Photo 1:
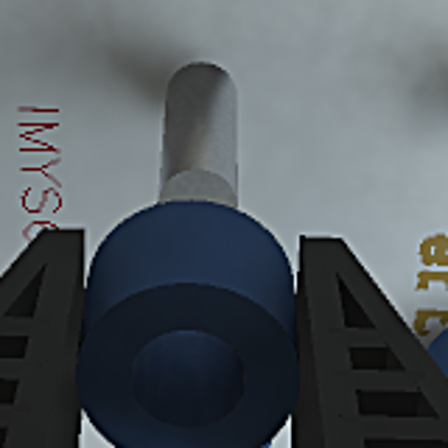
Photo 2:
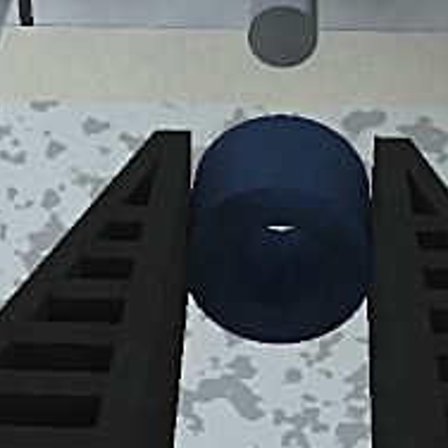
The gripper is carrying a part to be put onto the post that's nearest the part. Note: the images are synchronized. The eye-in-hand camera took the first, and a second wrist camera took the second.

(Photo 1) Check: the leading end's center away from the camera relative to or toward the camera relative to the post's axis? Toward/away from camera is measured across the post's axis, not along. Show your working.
Photo 1: leading end at x=190, y=290, post at x=197, y=206
Photo 2: leading end at x=281, y=191, post at x=282, y=37
Let g be the gap along the axis, d the offset away from photo 1's camera, and s the offset to the right in photo 1
s ≈ -0.3 mm
In photo 1 it looks 7.2 mm out along the axis: 0.44 g + 0.9 d = 7.2
In photo 2 it looks 15.5 mm out along the axis: 0.46 g - 0.89 d - 0.01 s = 15.5
Solving: g = 25.3 mm, d = -4.4 mm
Answer: Toward
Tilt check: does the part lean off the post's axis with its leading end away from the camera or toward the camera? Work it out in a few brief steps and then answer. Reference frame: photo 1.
Leading end at x=190, y=290
10 mm back along its center line: x=188, y=352
If it were straight, that would be at x=188, y=348
The difference has a component of 4.2 px away from the camera
At about 10.61 px/mm, that's 4.2 / 10.61 = 0.4 mm
Its tail end leans asin(0.4 / 10) = 2° that way, so its leading end points toward the camera
Answer: Toward
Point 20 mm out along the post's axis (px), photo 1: x=193, y=303
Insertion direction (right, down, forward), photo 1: [0.00, -0.50, 0.86]
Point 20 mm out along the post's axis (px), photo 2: x=280, y=128
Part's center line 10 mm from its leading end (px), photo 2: x=279, y=244
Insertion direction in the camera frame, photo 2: [-0.01, -0.57, 0.82]
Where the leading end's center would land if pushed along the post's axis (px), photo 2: x=284, y=70
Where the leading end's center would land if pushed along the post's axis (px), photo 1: x=196, y=167
